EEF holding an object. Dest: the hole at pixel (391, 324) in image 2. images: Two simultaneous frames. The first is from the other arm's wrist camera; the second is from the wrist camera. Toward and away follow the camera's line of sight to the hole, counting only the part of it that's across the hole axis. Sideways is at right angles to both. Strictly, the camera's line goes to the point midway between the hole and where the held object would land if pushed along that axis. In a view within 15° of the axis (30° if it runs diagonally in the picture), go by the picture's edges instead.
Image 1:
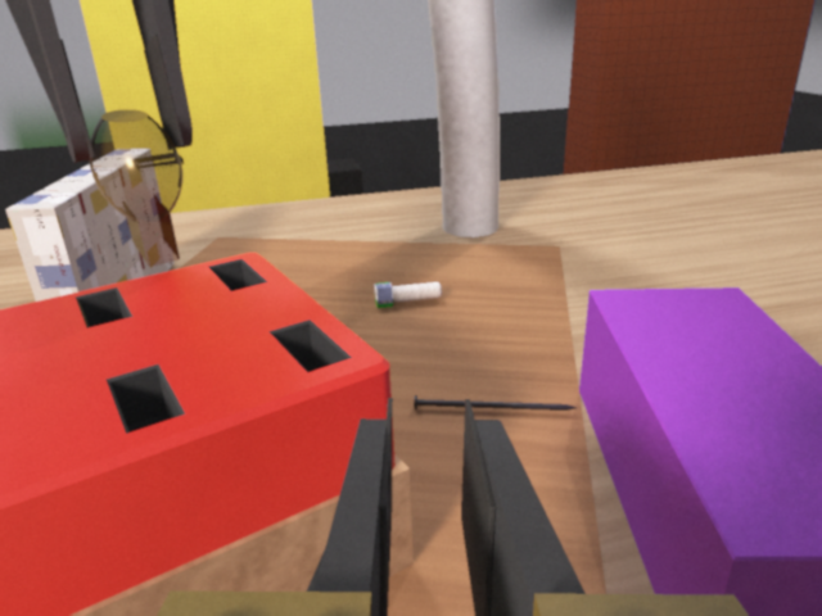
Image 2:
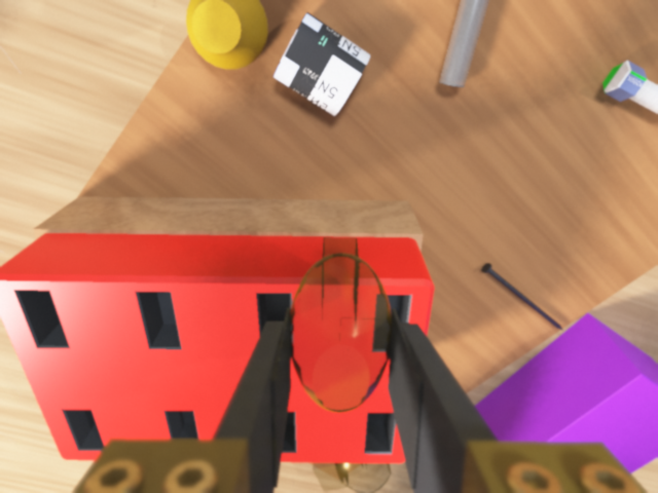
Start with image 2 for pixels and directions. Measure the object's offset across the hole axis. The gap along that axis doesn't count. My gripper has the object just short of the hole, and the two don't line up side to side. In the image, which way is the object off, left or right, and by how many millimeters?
Left, 15.9 mm

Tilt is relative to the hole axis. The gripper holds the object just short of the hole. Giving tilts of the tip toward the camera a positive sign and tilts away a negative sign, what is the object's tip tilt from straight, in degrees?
+2.4°

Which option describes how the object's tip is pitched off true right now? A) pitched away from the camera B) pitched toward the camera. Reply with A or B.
B

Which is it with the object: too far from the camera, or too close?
Too close to the camera, 30.2 mm.

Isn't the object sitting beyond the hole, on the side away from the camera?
No

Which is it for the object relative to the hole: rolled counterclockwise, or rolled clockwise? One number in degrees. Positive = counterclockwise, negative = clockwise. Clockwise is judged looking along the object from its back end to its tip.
0.0

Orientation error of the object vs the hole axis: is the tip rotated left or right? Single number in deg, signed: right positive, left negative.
1.0
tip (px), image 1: (156, 252)
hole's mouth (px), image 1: (236, 273)
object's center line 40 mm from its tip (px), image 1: (131, 143)
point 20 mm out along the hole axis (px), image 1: (227, 219)
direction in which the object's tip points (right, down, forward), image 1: [0.02, 0.88, 0.48]
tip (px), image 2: (339, 268)
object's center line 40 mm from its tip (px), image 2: (340, 353)
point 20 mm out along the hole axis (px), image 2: (398, 361)
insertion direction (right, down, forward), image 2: [0.00, -0.47, 0.88]
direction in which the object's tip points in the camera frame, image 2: [0.01, -0.51, 0.86]
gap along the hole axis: 4.6 mm
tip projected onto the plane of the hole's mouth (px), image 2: (338, 261)
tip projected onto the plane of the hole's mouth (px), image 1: (158, 263)

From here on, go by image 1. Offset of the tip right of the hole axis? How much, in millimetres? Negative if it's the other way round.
-25.7

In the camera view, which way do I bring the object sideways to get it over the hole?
To the right
